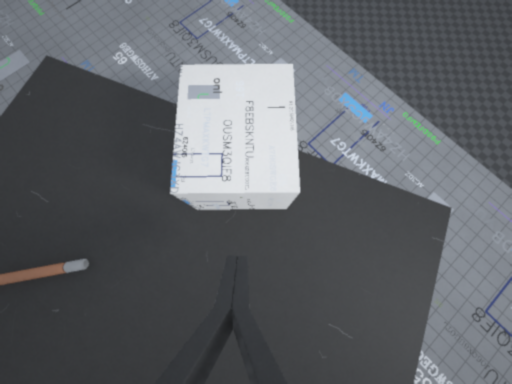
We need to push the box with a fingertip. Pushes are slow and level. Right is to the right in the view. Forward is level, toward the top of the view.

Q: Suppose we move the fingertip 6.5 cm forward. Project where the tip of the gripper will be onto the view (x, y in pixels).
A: (239, 156)

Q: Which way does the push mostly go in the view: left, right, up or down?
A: up

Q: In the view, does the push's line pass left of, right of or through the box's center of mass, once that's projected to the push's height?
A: Through it

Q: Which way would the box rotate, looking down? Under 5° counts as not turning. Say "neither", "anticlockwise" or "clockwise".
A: neither
